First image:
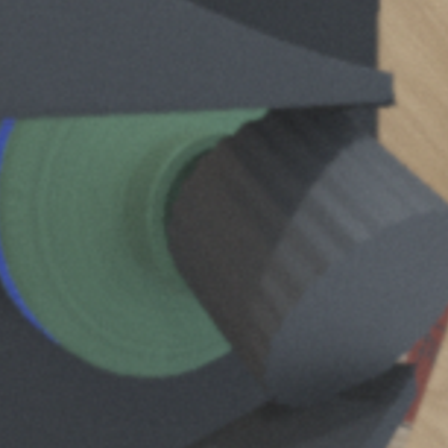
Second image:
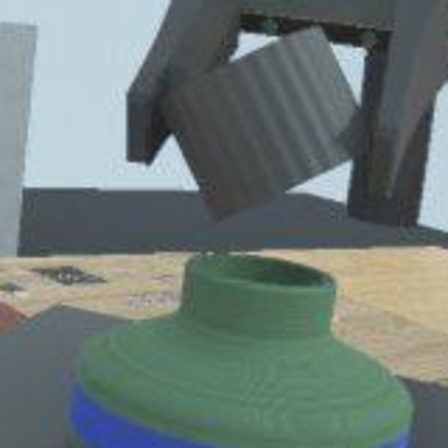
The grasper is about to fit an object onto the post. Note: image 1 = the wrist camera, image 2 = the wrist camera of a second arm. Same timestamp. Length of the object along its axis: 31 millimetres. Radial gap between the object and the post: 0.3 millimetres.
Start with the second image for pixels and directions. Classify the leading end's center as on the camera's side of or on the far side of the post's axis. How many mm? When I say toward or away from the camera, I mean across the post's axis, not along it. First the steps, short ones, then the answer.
The second image: leading end at (296, 184), post at (262, 269)
The first image: leading end at (272, 203), post at (226, 218)
Let g be the gap along the axis, d the offset away from the second image's camera, and s the offset to the right in the second image
s ≈ 5.4 mm
In the second image it looks 21.4 mm out along the axis: 0.98 g + 0.2 d = 21.4
In the first image it looks 8.2 mm out along the axis: 0.55 g - 0.78 d - 0.31 s = 8.2
Solving: g = 21.3 mm, d = 2.4 mm
So: 2.4 mm to the far side

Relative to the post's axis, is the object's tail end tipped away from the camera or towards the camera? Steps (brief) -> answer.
If it were straight, the object would be seen about 83° from end-on
It's seen about 89° from end-on
Its tail end leans 89 - 83 = 6° away from the camera, so its leading end points towards the camera
So: away
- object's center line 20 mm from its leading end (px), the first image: (335, 273)
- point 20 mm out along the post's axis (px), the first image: (283, 226)
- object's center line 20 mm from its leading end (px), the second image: (260, 108)
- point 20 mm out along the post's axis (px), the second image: (273, 187)
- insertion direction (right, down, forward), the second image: [-0.09, 0.97, 0.22]
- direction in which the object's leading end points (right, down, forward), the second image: [0.43, 0.90, -0.01]
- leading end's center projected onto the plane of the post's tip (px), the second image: (284, 270)
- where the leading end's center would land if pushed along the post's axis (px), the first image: (211, 196)

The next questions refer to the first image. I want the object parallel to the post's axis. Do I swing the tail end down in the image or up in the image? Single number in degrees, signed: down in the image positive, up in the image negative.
-33
